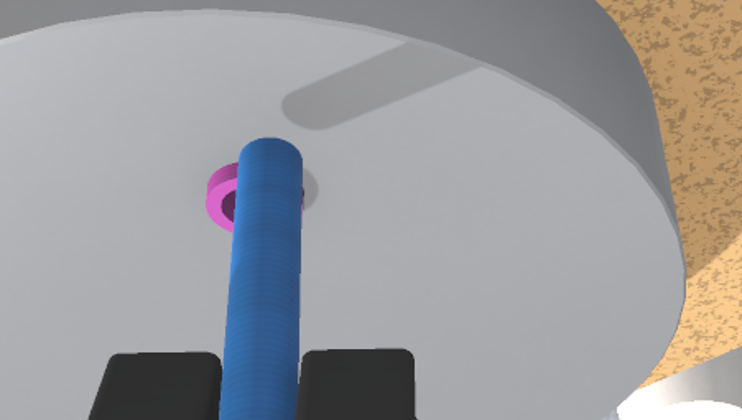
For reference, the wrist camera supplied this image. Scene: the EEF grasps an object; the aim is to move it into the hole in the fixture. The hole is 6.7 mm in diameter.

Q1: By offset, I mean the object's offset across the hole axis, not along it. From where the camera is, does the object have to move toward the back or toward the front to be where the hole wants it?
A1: back

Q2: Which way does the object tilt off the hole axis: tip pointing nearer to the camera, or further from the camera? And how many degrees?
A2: Further, 8°

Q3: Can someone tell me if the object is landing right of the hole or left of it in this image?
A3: It's landing right of it.

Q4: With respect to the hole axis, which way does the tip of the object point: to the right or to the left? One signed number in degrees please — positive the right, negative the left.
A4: -1

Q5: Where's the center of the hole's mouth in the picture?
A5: (254, 208)

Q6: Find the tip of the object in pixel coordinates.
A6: (270, 159)

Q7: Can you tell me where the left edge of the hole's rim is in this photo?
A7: (220, 205)

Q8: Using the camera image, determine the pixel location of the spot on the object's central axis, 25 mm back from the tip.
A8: (260, 375)

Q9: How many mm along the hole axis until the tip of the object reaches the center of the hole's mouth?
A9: 2.6 mm

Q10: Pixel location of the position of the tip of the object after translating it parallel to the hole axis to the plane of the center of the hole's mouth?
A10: (272, 138)

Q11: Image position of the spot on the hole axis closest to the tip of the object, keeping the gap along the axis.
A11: (252, 228)
